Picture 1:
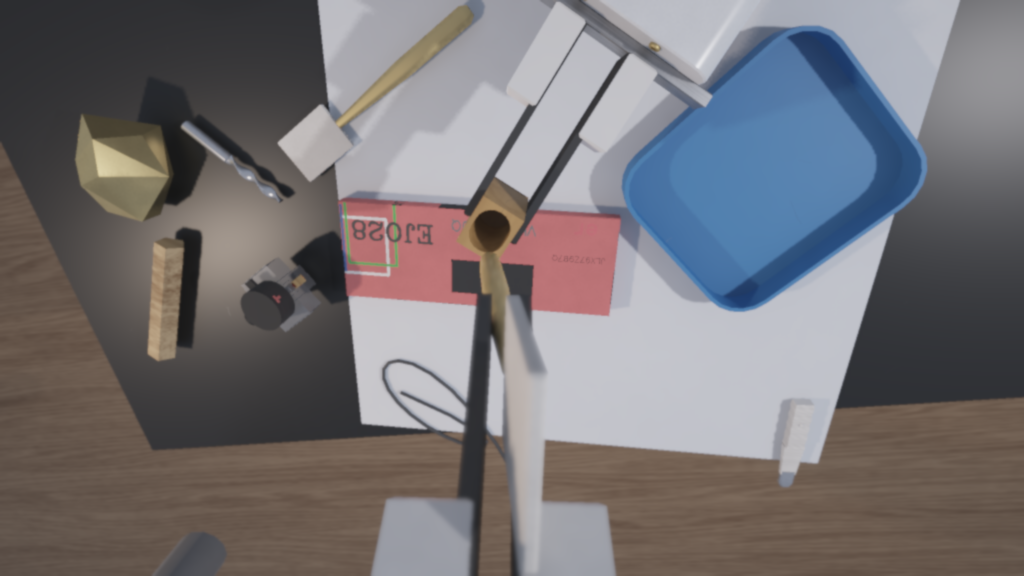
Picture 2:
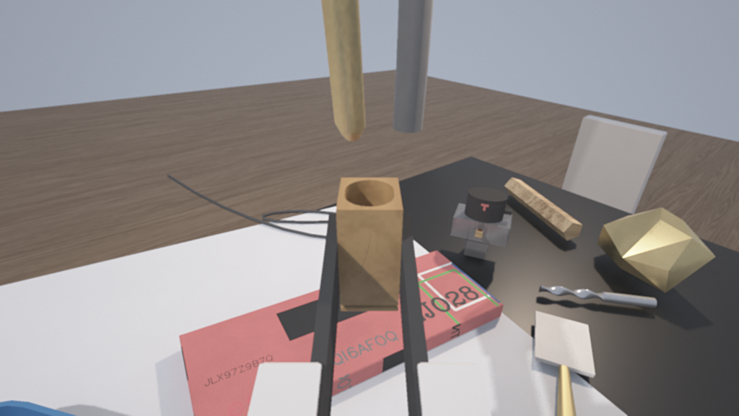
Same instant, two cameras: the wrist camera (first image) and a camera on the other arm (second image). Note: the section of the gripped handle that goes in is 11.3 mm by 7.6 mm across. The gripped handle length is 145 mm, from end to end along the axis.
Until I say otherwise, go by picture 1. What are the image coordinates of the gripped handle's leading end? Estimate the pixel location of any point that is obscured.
[489, 264]
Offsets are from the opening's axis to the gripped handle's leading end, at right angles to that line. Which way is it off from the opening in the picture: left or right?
Right
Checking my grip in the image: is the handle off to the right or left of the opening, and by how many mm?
Right, 4.2 mm
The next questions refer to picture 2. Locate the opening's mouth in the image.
[369, 192]
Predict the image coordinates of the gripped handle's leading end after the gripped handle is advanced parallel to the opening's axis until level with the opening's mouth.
[352, 184]
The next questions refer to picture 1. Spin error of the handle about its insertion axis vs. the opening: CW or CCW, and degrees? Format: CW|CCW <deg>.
CCW 30
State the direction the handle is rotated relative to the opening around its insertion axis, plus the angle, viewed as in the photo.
counterclockwise, 30°
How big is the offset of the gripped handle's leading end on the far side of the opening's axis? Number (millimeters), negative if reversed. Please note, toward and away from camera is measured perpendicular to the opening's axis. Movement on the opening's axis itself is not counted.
6.9
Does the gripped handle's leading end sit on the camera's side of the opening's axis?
no
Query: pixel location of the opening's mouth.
[489, 231]
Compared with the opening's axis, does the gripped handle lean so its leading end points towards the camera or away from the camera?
away
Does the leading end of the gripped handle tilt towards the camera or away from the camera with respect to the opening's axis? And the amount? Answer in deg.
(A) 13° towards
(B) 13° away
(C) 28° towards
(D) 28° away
B
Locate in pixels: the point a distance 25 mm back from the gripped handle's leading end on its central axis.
[492, 278]
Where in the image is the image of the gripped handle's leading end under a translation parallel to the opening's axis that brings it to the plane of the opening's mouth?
[494, 249]
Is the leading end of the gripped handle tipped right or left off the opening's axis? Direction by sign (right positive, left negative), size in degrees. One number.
-5
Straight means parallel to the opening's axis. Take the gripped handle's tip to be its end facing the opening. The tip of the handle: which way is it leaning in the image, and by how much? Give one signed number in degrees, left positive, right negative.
5°
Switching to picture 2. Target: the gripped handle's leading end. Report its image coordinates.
[351, 135]
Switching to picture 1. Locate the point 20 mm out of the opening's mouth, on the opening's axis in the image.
[483, 248]
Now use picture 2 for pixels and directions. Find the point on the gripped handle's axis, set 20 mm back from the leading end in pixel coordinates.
[345, 71]
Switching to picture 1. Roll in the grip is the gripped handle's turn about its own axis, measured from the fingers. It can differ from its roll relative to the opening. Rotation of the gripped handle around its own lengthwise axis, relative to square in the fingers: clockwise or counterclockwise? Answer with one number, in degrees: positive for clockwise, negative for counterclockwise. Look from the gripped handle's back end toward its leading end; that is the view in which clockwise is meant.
0
